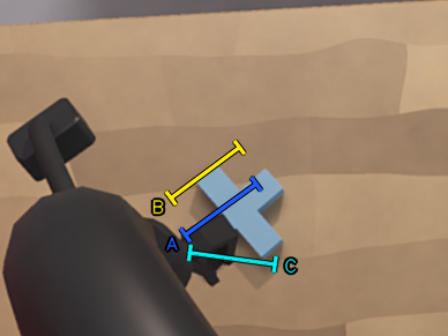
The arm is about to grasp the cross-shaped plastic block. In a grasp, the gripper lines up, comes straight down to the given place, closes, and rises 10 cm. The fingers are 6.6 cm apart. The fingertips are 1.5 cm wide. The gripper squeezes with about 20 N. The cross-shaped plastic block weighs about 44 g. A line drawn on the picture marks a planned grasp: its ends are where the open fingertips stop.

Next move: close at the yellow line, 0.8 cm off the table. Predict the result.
It's held firmly, and lifts cleanly.
